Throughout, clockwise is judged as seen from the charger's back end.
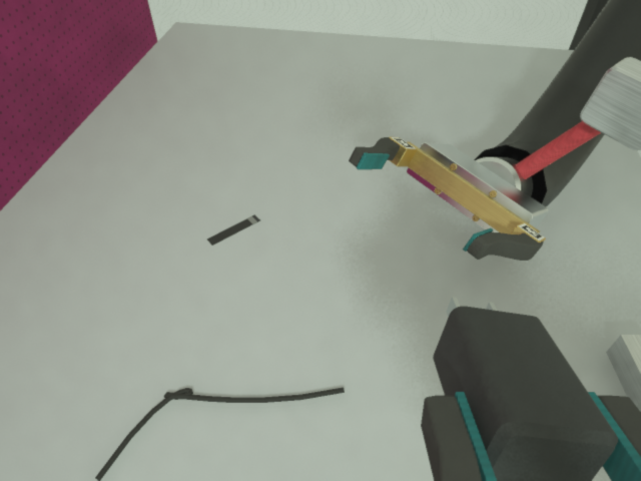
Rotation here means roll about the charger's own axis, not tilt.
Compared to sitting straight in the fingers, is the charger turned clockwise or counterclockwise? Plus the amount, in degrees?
clockwise, 10°
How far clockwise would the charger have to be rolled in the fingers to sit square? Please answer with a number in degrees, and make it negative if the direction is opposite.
-10
